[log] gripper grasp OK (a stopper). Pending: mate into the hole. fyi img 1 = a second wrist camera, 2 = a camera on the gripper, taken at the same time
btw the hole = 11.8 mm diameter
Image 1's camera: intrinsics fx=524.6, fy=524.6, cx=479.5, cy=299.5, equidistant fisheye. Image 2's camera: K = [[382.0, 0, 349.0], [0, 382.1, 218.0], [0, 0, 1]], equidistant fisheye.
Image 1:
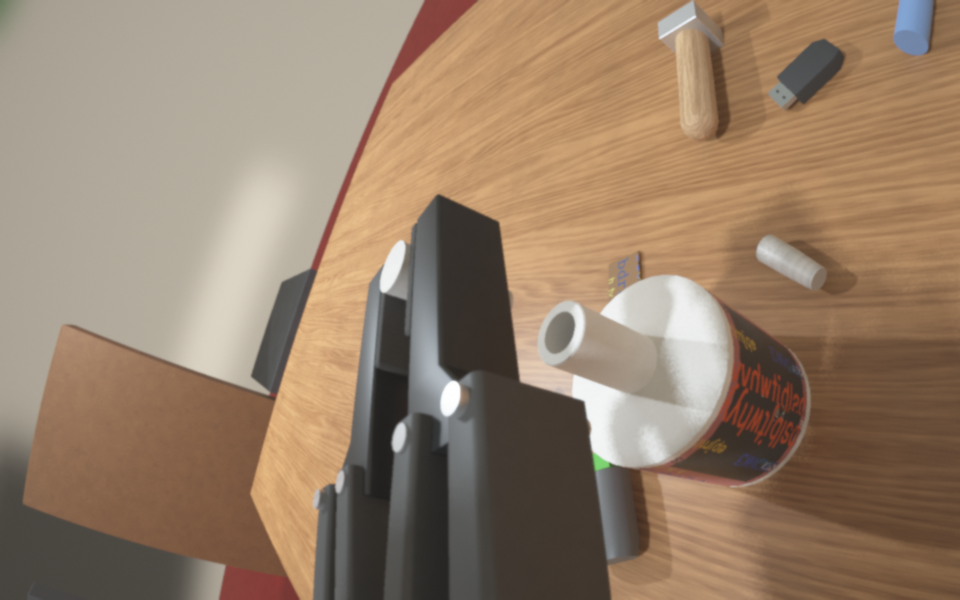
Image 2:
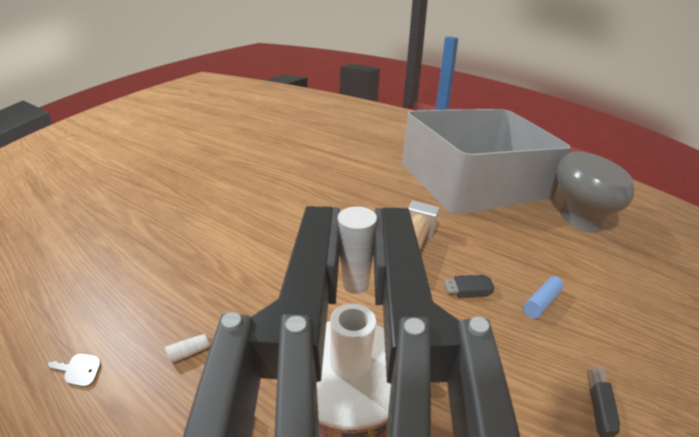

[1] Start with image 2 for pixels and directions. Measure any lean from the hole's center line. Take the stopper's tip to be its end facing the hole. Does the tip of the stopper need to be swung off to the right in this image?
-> No.

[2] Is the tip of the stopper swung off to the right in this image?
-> Yes.

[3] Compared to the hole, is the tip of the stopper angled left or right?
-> Right.
